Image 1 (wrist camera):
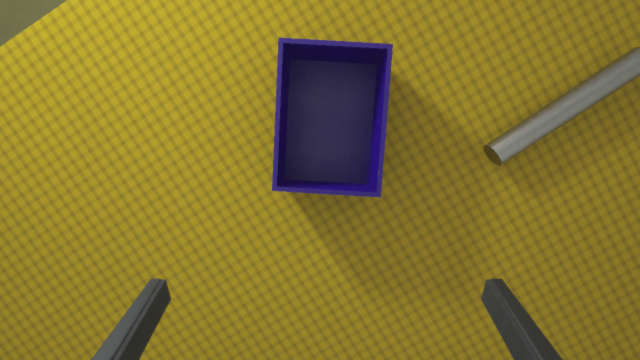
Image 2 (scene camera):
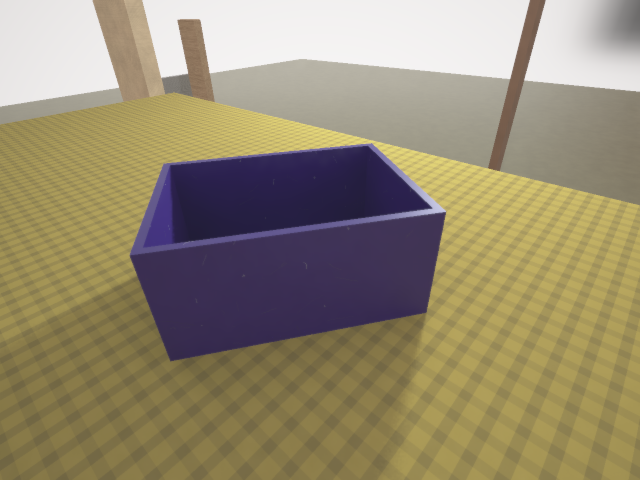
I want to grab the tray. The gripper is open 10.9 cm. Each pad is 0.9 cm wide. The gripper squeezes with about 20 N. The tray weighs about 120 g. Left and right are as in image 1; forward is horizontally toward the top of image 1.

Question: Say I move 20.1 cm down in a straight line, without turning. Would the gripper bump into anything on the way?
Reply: No.
